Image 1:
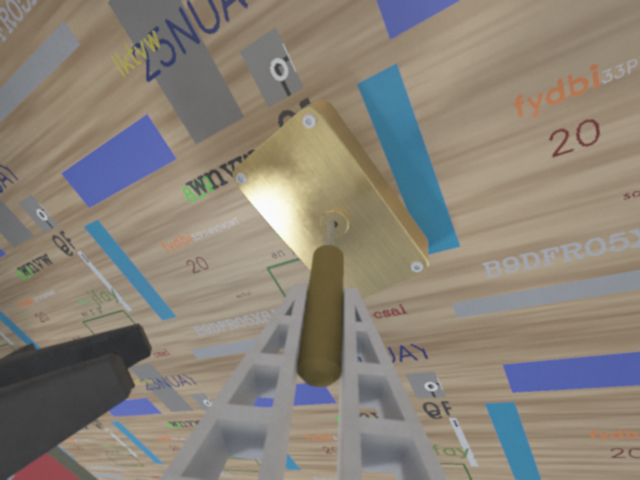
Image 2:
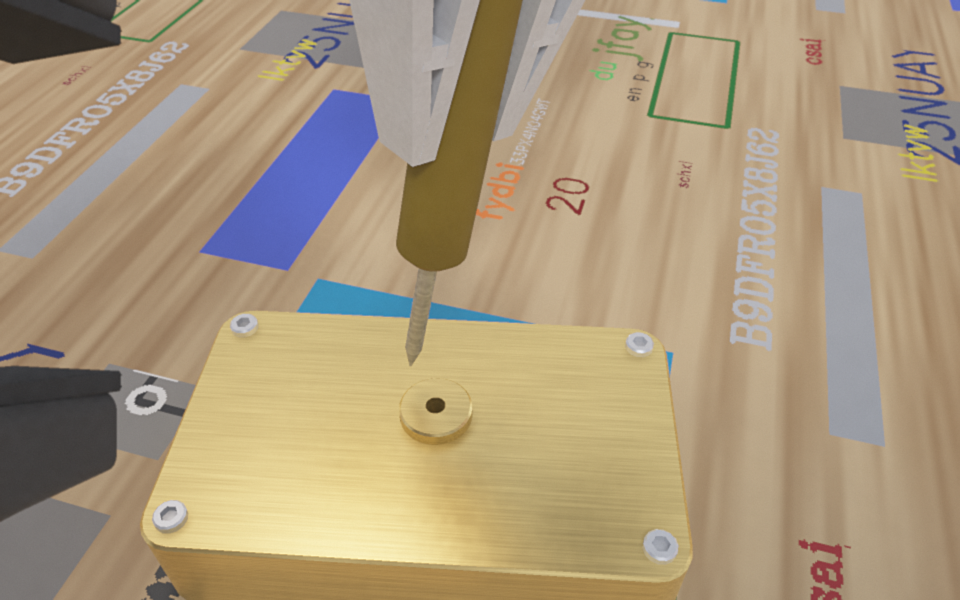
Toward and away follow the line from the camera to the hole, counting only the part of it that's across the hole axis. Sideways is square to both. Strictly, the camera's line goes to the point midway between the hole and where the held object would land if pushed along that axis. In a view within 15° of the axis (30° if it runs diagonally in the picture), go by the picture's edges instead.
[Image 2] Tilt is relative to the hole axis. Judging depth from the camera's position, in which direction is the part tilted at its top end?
Away from the camera's position
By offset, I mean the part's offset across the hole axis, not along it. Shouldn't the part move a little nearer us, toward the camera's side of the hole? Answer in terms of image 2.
Yes
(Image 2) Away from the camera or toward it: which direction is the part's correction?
Toward the camera.
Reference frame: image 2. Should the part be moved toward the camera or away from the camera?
toward the camera
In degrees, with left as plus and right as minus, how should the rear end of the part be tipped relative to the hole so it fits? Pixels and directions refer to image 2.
+11°
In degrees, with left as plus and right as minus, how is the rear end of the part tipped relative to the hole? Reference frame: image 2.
-11°
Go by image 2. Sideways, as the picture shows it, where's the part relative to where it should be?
Too far left
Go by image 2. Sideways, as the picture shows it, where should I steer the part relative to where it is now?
Further right
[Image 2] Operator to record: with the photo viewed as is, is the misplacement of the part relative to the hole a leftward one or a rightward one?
Leftward
